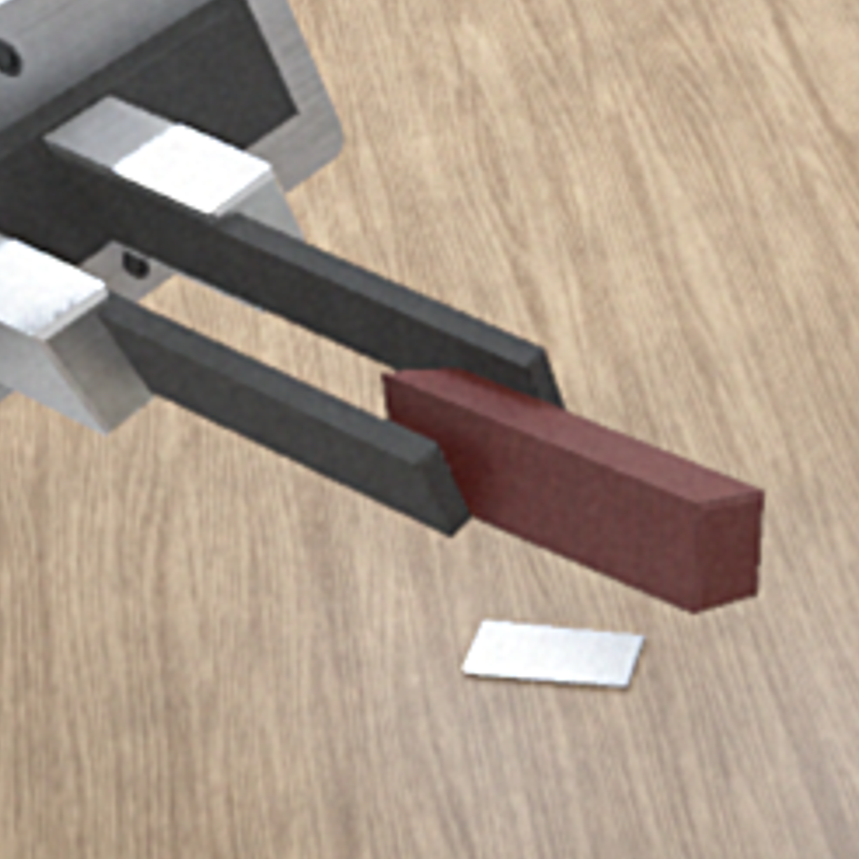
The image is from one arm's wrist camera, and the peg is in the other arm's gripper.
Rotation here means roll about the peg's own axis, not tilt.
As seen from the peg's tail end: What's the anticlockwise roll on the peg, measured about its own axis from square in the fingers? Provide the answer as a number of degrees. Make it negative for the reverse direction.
+28
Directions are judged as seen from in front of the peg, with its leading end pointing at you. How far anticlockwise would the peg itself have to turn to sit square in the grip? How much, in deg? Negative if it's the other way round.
+28
